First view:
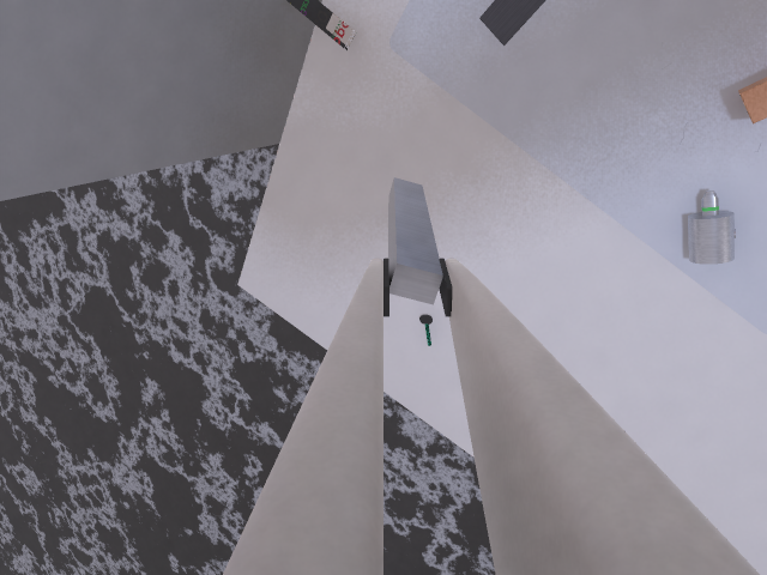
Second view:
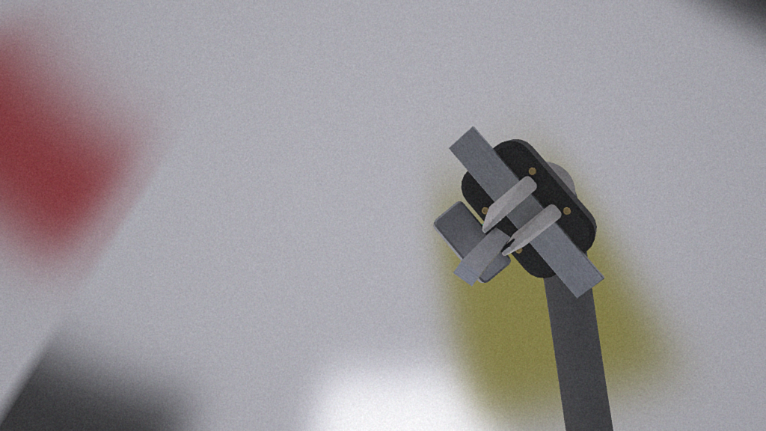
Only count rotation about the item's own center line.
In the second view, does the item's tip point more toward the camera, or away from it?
toward
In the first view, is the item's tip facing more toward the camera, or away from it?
away
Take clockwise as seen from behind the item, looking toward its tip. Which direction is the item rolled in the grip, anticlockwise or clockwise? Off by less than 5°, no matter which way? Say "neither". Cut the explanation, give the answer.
clockwise
